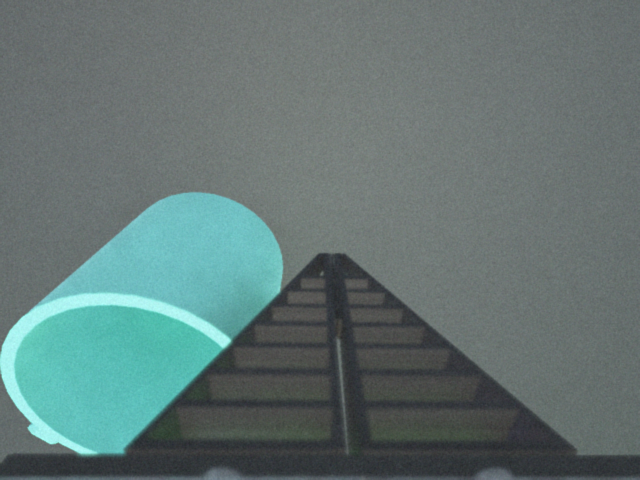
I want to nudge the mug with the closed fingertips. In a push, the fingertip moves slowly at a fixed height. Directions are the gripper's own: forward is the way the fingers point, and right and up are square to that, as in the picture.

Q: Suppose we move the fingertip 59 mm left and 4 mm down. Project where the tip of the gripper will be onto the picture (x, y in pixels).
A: (149, 270)

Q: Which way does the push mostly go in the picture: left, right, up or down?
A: left

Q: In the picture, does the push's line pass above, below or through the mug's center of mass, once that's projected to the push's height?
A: Above it

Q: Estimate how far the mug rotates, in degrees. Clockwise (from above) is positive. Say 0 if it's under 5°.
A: -34
